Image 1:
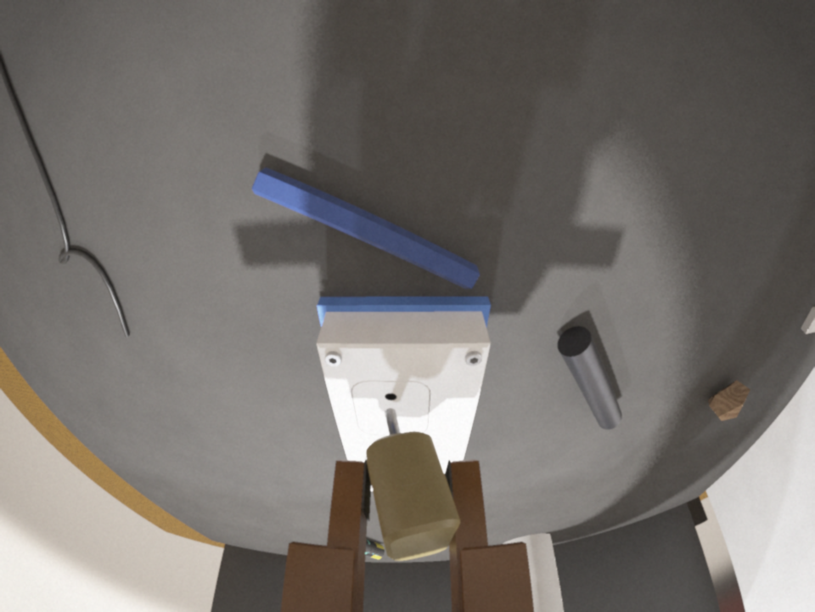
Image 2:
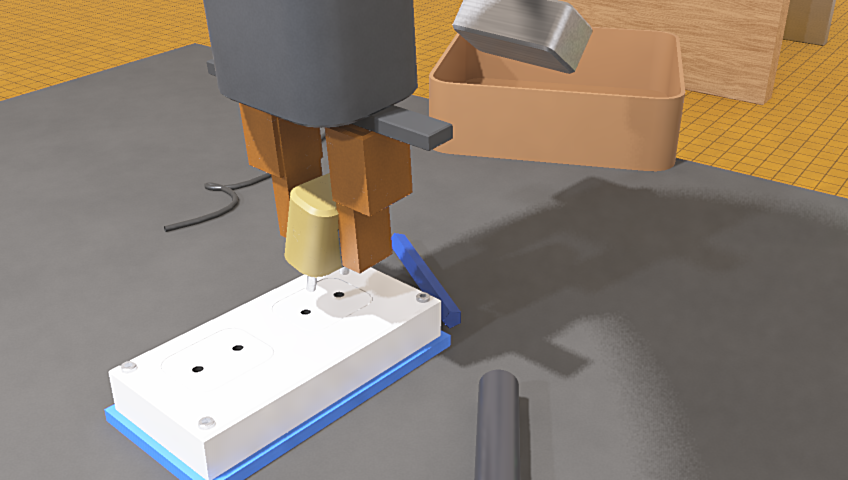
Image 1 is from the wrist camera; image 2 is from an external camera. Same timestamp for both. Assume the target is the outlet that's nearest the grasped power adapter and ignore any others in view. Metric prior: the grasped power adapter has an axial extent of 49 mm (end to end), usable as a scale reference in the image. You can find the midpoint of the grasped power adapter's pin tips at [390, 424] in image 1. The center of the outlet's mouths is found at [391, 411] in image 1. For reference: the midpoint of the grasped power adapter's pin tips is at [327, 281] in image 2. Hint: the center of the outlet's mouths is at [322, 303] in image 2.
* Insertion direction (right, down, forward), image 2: [0.00, 0.88, 0.47]
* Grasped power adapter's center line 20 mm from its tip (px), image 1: [401, 470]
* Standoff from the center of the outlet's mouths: 9.3 mm
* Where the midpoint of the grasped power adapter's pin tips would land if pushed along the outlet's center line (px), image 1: [391, 405]
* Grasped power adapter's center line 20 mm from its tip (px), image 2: [332, 244]
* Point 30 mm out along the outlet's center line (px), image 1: [389, 477]
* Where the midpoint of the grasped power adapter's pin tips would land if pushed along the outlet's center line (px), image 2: [328, 299]
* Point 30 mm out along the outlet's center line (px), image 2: [319, 241]

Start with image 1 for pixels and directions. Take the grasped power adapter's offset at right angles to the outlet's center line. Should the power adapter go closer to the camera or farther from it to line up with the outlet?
Farther

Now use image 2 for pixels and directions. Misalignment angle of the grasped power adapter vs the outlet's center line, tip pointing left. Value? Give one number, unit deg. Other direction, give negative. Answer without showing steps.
+8.1

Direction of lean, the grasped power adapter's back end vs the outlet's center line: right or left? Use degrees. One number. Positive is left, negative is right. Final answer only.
-8.1
